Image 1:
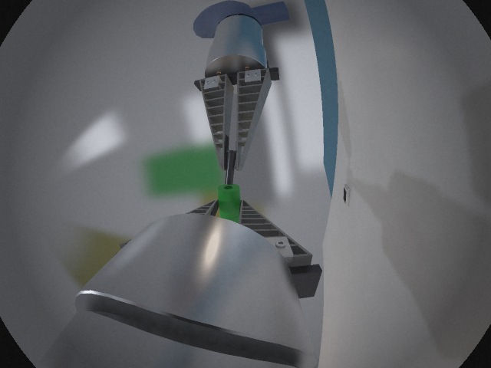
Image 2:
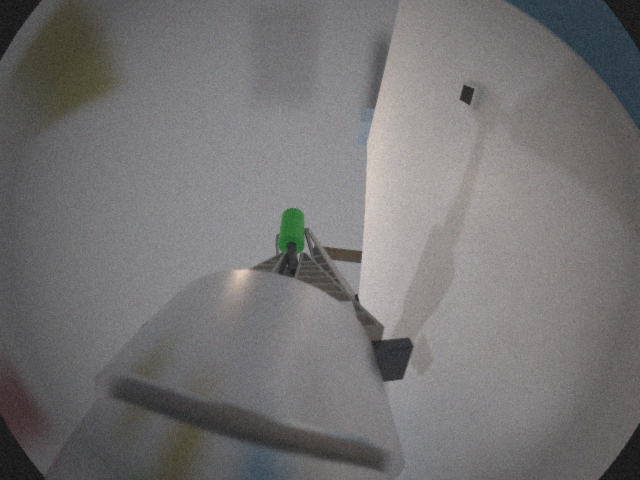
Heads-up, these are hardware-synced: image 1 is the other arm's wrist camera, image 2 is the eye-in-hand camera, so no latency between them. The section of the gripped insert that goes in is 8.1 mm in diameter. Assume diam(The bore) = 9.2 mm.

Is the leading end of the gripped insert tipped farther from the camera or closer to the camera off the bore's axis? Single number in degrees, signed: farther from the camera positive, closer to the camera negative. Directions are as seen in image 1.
-7

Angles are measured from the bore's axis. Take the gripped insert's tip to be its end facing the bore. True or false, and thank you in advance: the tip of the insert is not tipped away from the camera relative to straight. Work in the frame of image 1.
True

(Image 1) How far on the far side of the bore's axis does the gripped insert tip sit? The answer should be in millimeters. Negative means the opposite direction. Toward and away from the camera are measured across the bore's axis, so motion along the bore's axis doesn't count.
1.5
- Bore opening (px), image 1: (228, 187)
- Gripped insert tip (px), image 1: (228, 183)
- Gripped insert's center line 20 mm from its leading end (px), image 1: (230, 163)
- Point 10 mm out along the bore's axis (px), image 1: (227, 177)
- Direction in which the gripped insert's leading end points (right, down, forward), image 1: [-0.11, 0.98, 0.19]
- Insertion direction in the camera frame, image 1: [0.03, 0.94, 0.33]
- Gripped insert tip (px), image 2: (291, 247)
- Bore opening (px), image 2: (291, 246)
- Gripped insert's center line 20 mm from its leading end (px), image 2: (292, 261)
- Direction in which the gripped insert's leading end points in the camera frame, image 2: [-0.17, -0.50, 0.85]
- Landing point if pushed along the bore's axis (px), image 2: (291, 244)
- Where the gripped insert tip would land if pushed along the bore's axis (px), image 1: (229, 186)

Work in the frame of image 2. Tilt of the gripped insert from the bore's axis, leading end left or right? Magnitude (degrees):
5 deg left

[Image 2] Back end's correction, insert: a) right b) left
b
